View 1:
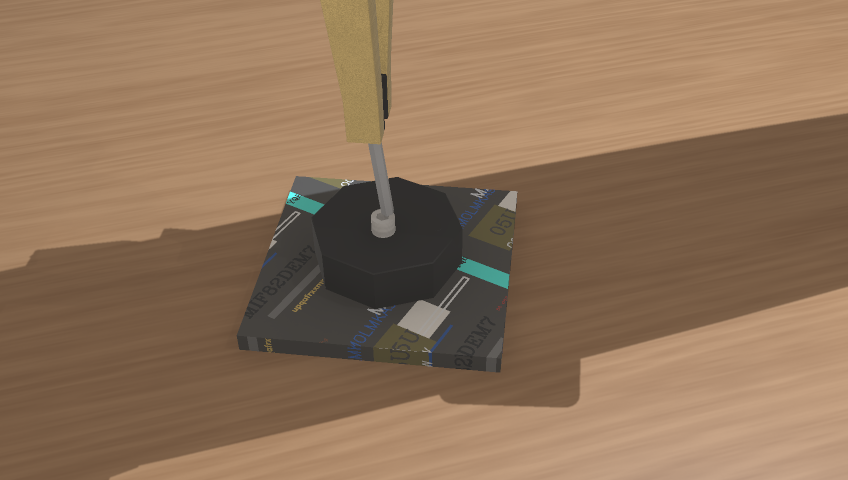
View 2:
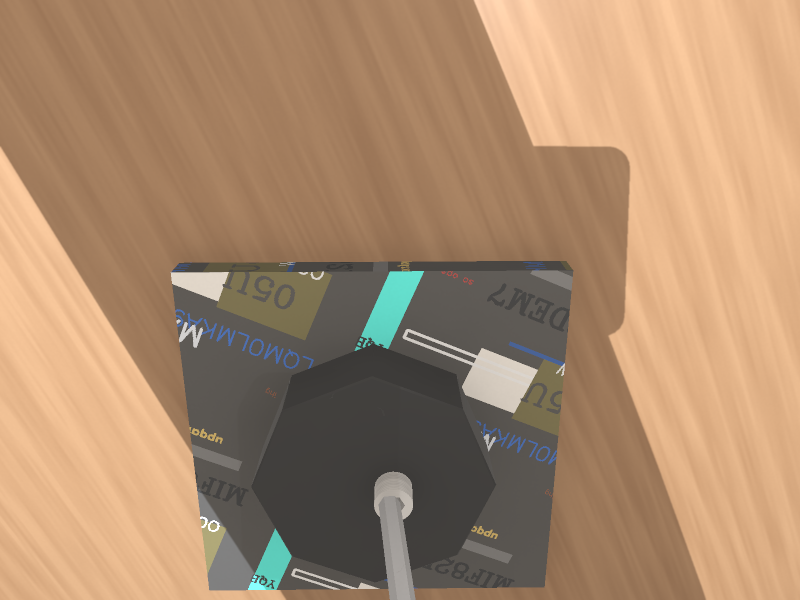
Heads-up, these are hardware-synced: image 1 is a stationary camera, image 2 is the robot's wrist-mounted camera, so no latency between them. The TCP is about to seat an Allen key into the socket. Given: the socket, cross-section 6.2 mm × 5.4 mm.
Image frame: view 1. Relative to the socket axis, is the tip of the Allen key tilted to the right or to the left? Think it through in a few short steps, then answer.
Tip at [387, 212]
30 mm back along its center line: [378, 161]
If it were straight, that would be at [385, 157]
The difference has a component of 7.0 px to the left
At about 2.39 px/mm, that's 7.0 / 2.39 = 2.9 mm
Its tail end leans asin(2.9 / 30) = 6° that way, so its tip points to the right
=> right
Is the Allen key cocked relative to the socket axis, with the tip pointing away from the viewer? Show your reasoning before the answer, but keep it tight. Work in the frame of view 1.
If it were straight, the Allen key would be seen about 51° from end-on
It's seen about 47° from end-on
Its tail end leans 51 - 47 = 4° toward the viewer, so its tip points away from the viewer
=> yes
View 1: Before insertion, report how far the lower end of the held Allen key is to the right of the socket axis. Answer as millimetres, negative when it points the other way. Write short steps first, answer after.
Tip at [387, 212], socket at [382, 216]
Gap along the axis ≈ 1.5 mm
Pushed straight in, it lands at [387, 215]
Its miss has a component of 5.1 px to the right
Scale that way ≈ 2.27 px/mm
Offset = 5.1 / 2.27 = 2.2 mm
=> 2.2
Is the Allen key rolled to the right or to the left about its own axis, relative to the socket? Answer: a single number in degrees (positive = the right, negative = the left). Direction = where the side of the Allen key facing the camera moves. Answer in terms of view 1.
0
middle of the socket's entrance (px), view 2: [393, 505]
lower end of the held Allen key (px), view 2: [389, 502]
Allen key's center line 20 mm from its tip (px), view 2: [397, 559]
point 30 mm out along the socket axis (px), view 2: [394, 588]
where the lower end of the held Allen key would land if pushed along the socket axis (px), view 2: [389, 499]
